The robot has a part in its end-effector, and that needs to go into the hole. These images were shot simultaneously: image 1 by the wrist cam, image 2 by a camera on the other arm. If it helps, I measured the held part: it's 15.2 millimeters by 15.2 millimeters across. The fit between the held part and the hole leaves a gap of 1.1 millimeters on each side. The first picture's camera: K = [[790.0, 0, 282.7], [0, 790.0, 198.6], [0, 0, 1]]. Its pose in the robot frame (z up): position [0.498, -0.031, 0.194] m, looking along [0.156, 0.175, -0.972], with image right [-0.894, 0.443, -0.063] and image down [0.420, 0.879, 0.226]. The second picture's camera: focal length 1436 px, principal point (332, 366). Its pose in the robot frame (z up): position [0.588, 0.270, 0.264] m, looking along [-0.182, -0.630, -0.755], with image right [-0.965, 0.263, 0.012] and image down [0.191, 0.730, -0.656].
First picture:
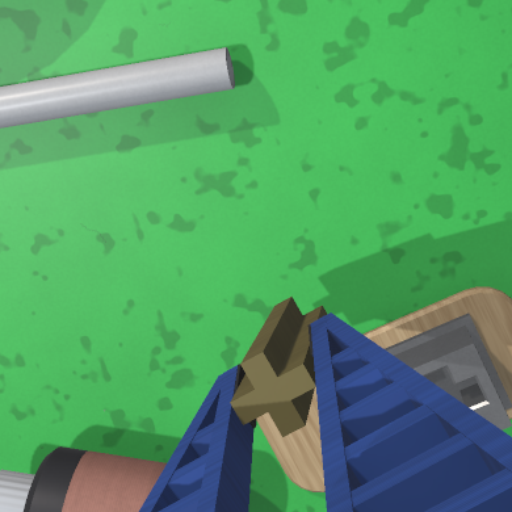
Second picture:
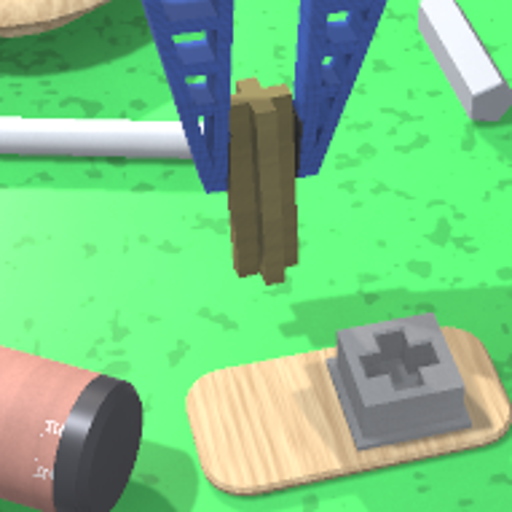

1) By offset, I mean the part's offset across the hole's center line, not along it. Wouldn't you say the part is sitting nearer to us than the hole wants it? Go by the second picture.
No
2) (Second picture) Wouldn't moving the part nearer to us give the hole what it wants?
Yes
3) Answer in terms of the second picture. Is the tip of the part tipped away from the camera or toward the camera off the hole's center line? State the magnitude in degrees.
toward, 8°
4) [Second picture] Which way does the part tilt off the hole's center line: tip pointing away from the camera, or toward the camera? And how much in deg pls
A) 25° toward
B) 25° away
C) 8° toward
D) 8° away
C
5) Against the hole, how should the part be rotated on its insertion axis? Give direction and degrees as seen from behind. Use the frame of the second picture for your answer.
Clockwise 4°
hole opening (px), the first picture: (447, 403)
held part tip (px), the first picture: (299, 328)
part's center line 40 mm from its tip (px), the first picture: (277, 383)
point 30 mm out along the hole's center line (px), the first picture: (467, 473)
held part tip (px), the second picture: (266, 266)
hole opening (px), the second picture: (400, 358)
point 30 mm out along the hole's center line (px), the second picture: (406, 265)
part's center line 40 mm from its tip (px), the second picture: (257, 120)
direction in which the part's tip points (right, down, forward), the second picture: [0.02, 0.76, 0.65]
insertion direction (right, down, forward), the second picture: [-0.01, 0.66, 0.75]
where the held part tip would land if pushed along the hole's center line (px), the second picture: (266, 274)
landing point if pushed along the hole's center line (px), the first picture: (299, 323)
